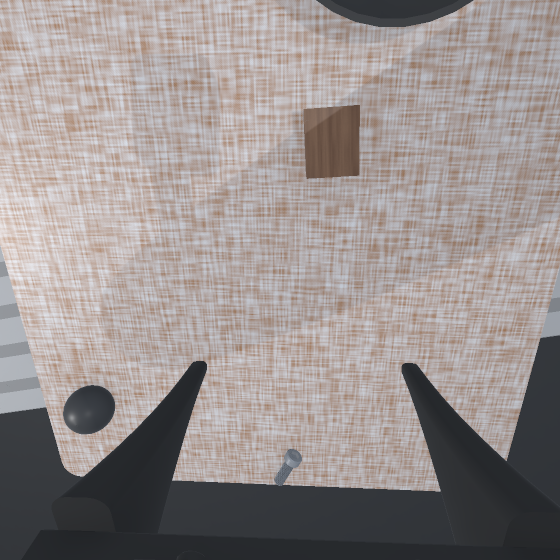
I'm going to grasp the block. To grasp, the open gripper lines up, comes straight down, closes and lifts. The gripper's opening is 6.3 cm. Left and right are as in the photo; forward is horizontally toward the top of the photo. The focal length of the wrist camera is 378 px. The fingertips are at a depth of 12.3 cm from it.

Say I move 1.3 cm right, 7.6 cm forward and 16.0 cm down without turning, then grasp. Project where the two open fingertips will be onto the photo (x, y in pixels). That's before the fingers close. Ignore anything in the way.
[276, 126] and [374, 123]

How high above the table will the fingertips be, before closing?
0.8 cm

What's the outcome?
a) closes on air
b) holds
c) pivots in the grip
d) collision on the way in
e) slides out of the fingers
b
